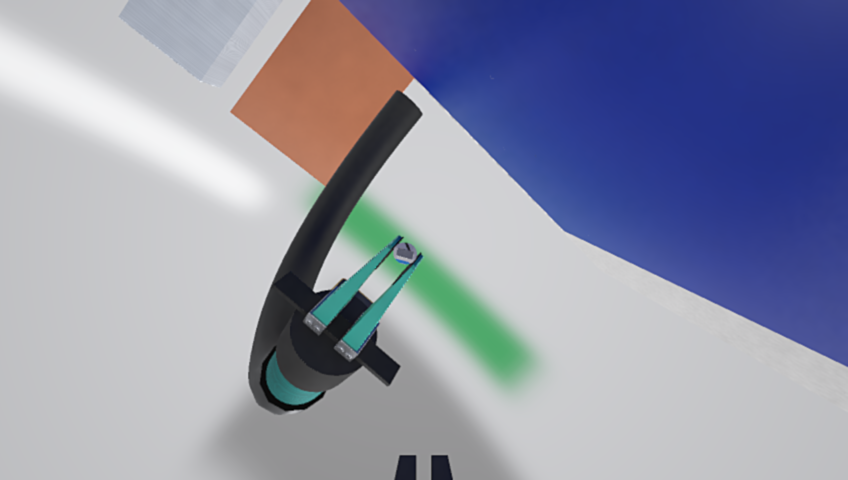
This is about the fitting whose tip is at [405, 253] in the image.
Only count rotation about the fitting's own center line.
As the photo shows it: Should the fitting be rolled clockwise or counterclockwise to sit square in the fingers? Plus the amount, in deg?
26° clockwise

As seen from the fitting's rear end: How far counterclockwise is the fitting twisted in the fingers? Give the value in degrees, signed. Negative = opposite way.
-26

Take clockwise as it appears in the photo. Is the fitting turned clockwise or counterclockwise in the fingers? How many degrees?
26° counterclockwise

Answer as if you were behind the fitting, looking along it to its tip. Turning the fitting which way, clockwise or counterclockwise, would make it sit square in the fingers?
counterclockwise
